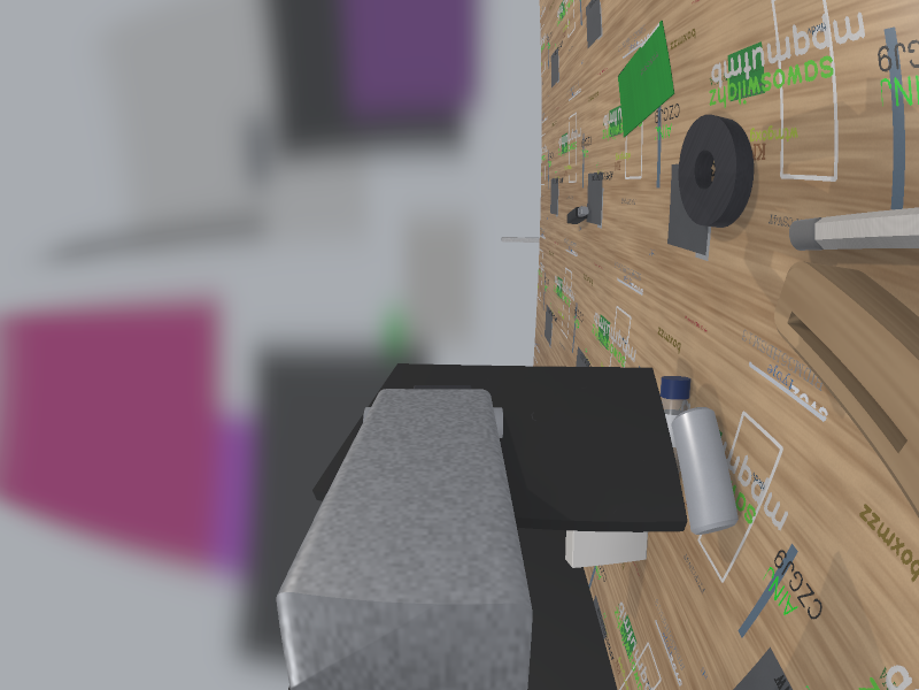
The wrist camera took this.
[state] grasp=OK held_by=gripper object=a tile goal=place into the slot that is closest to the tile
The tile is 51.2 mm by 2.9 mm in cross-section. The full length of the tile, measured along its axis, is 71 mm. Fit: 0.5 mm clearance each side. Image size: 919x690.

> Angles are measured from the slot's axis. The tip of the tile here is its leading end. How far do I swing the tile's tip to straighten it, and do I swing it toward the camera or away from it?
15°, away from the camera
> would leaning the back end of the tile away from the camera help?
no
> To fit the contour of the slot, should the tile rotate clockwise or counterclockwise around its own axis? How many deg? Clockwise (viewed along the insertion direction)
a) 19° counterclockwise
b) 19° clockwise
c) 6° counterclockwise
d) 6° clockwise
d
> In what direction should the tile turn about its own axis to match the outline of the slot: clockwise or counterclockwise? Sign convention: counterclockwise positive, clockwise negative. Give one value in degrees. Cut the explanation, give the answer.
-6
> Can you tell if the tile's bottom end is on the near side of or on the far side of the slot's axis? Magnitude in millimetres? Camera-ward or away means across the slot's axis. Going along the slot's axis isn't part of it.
far side, 10 mm
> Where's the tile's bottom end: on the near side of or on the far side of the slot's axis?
far side
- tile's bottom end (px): (667, 433)
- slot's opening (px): (842, 373)
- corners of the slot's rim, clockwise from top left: (791, 311), (907, 440), (898, 453), (787, 323)
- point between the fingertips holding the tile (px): (443, 415)
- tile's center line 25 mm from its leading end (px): (555, 432)
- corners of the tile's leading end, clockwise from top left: (652, 367), (688, 521), (684, 531), (651, 376)
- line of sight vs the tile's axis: 77°
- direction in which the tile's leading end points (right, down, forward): [0.97, 0.01, -0.26]
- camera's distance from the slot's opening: 12.2 cm
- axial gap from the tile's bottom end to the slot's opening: 49 mm
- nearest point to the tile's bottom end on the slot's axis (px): (688, 379)
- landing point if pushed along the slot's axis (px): (818, 418)
